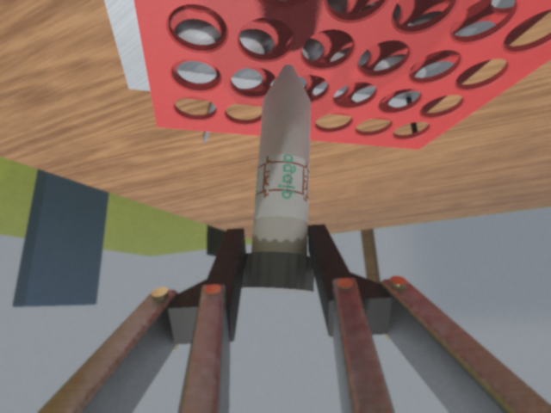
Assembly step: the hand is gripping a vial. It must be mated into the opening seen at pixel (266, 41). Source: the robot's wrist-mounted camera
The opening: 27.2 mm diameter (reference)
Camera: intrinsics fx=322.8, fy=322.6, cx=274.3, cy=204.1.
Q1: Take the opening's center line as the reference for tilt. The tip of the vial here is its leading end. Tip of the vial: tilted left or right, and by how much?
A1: Right by 6°
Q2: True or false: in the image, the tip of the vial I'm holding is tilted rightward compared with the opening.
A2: True
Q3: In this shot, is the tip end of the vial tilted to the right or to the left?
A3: It's tilted to the right.
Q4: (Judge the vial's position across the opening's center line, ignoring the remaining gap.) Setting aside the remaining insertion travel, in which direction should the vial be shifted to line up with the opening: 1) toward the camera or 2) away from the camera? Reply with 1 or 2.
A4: 1
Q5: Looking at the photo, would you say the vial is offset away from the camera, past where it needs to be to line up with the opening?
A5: Yes
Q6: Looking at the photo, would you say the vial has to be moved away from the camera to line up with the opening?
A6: No
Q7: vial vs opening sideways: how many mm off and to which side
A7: 10 mm, right
